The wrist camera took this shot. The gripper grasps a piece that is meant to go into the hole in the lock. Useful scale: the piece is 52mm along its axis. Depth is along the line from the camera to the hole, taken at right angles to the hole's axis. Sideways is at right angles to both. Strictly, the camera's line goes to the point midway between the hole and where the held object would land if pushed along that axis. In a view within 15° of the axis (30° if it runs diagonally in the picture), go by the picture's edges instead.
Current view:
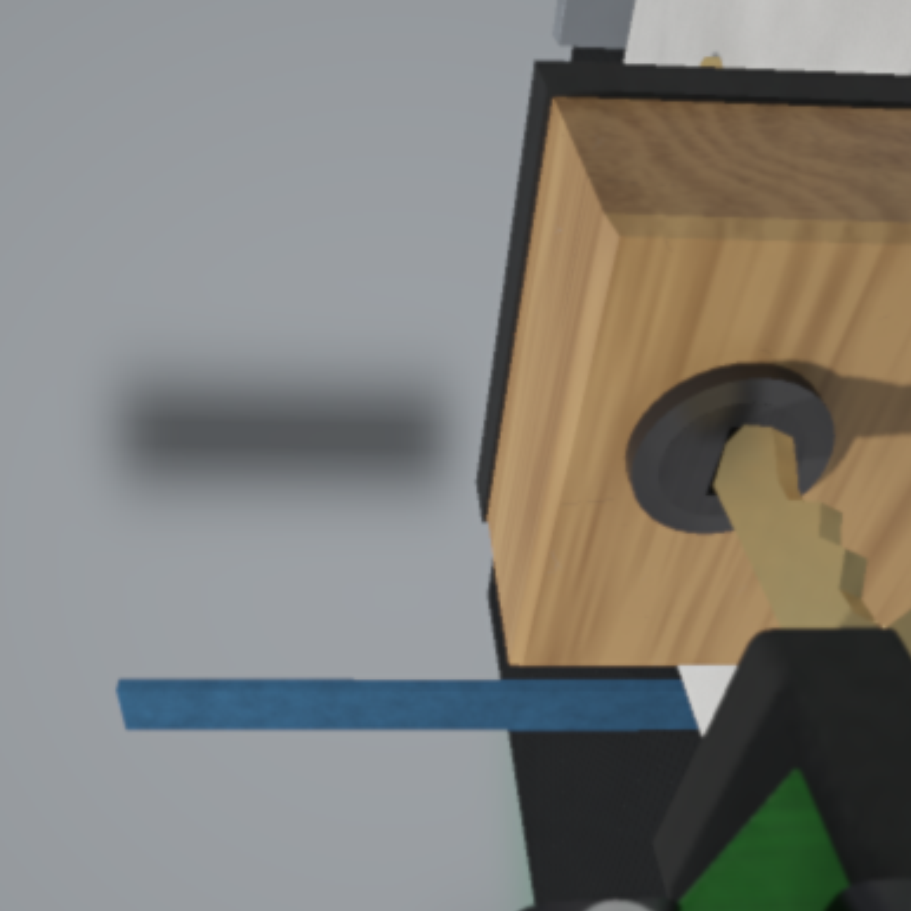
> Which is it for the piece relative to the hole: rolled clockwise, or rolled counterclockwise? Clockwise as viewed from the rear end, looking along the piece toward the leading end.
Clockwise

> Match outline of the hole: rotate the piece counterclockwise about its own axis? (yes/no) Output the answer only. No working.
Yes

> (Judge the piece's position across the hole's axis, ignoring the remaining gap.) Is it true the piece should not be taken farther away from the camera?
No

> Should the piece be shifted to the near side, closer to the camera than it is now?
No

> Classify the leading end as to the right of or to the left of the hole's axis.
Right

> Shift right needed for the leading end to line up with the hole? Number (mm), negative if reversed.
-2.1

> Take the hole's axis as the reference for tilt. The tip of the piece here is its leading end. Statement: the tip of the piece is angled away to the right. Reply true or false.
false

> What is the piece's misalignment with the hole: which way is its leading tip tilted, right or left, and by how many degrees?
Left, 2 degrees

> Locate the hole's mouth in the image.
(731, 462)

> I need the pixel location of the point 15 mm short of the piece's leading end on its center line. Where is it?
(803, 547)

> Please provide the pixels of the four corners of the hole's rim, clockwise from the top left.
(730, 426), (759, 427), (731, 495), (705, 495)

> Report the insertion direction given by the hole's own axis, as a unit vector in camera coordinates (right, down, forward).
[-0.03, -0.70, 0.71]

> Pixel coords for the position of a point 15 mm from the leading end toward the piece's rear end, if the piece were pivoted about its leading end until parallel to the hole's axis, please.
(798, 548)

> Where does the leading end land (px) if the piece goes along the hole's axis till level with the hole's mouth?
(740, 429)

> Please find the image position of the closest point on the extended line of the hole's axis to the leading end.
(735, 472)

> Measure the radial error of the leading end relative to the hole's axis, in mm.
4.1 mm
